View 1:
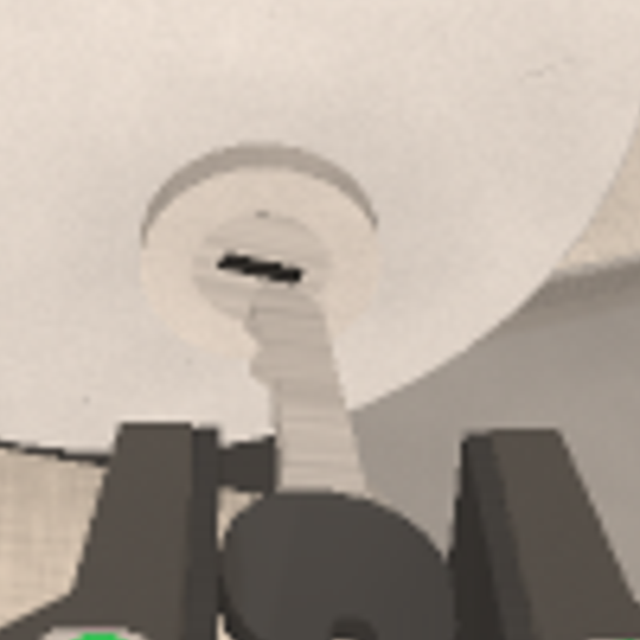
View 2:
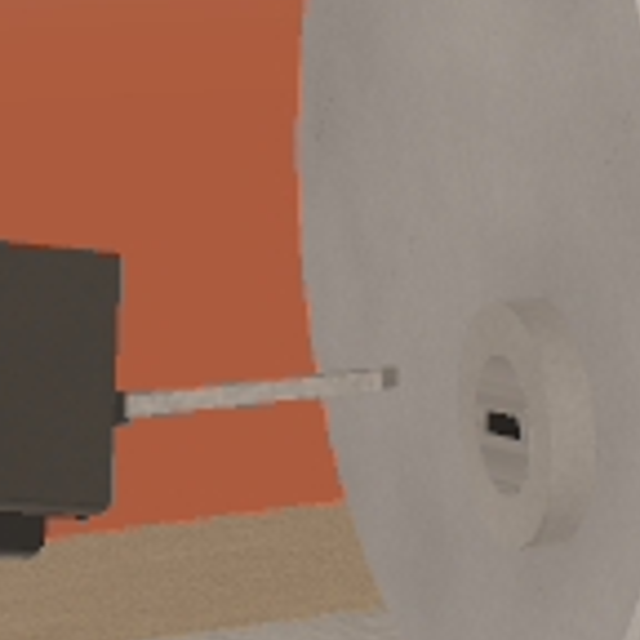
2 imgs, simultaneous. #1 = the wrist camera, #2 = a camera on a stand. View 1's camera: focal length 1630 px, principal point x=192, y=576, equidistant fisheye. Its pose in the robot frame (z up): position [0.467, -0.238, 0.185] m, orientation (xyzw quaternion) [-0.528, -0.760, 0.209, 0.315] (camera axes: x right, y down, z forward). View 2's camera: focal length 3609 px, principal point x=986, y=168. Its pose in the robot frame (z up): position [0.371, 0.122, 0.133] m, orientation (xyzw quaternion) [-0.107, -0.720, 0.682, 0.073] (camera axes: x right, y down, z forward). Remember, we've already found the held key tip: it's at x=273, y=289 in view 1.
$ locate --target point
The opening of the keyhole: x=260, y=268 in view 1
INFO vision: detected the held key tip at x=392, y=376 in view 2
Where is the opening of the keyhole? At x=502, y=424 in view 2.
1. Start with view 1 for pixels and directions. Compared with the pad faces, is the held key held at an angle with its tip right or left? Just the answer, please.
Left

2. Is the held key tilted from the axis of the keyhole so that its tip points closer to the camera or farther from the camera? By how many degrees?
1 degree closer

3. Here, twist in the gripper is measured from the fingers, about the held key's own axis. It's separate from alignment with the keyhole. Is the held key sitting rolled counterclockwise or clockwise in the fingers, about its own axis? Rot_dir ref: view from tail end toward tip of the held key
Clockwise

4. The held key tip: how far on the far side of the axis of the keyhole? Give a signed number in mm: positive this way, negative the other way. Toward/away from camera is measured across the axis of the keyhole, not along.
-5.8

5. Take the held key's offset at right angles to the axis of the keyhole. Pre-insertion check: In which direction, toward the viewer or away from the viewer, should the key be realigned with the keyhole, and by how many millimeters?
Away from the viewer, 5.8 mm

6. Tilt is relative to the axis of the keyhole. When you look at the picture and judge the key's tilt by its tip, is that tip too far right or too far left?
The tip is too far left.

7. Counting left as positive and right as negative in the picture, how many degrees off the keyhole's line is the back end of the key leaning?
-5°

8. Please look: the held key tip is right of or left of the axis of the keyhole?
Right

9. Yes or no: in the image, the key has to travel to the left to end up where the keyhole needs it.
Yes
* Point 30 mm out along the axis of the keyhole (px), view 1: x=273, y=469
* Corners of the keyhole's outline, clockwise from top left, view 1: x=223, y=251, x=304, y=268, x=297, y=285, x=217, y=268
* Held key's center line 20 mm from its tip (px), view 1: x=303, y=431
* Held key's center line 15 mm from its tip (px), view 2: x=251, y=391
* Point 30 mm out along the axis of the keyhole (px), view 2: x=213, y=456
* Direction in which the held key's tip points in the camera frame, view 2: [0.82, -0.06, 0.57]
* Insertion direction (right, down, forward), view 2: [0.87, -0.07, 0.49]
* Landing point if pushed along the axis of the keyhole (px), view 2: x=496, y=366
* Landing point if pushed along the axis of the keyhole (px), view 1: x=268, y=222
